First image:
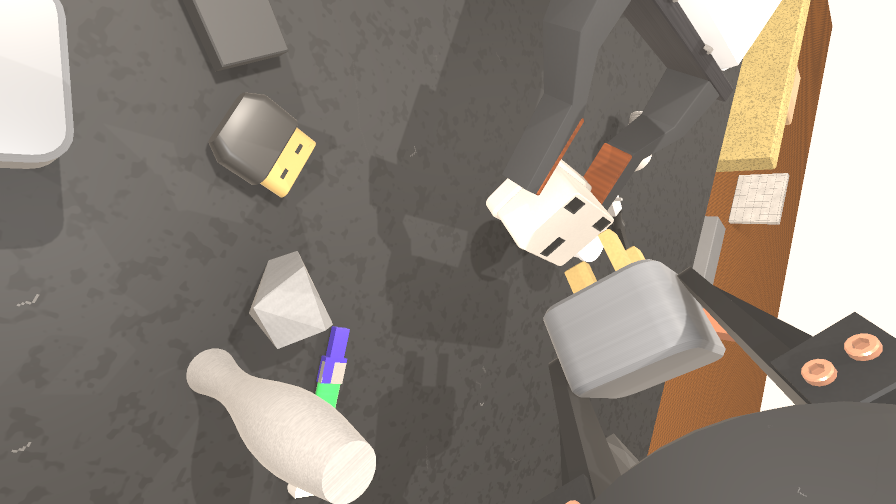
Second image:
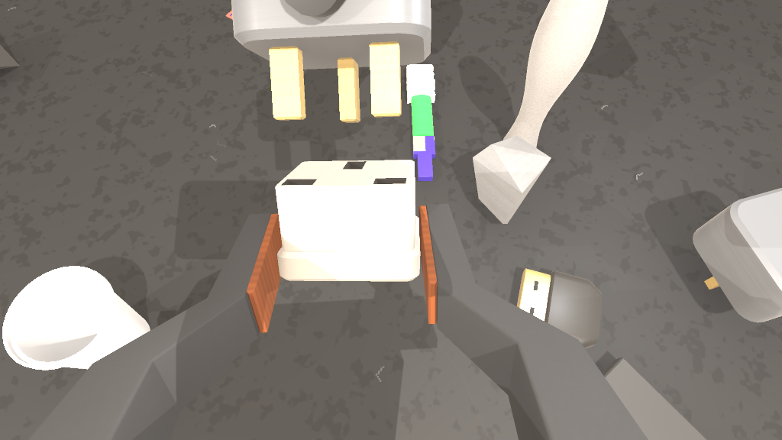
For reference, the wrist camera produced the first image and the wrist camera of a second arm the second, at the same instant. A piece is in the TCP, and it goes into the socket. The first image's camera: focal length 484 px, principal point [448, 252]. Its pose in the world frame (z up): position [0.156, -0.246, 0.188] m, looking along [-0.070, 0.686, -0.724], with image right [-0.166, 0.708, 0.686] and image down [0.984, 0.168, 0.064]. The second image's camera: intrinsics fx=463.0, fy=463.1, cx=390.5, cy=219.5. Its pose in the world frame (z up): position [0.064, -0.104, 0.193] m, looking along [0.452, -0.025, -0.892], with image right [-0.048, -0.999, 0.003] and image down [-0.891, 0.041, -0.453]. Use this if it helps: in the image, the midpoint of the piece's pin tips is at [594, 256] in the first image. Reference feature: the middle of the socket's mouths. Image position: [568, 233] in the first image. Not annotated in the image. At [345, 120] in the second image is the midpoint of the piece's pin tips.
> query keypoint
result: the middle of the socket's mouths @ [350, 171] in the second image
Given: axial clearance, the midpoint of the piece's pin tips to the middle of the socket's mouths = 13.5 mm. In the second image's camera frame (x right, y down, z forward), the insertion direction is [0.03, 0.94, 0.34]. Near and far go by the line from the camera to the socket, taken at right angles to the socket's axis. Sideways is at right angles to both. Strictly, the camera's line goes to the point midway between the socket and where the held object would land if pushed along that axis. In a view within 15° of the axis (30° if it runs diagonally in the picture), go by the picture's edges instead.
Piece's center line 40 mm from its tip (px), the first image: [648, 368]
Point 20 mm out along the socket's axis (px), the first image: [599, 275]
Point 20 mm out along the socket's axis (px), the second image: [345, 92]
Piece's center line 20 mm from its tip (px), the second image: [341, 34]
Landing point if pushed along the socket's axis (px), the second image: [348, 174]
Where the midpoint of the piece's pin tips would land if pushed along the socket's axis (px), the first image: [573, 228]
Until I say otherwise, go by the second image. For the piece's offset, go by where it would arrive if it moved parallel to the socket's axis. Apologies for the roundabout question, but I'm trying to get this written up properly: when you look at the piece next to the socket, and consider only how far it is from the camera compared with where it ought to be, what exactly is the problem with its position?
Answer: It's too close to the camera
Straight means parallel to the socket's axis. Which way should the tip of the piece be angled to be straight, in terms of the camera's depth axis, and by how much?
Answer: Away from the camera, 11°
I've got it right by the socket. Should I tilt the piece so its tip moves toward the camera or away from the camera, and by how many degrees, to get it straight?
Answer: Tip away from the camera, 11°
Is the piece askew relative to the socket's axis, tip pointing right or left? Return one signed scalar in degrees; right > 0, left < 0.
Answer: -1
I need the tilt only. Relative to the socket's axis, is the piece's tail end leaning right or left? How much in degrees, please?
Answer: Right, 1 deg
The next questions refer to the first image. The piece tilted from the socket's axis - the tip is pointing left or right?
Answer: Right
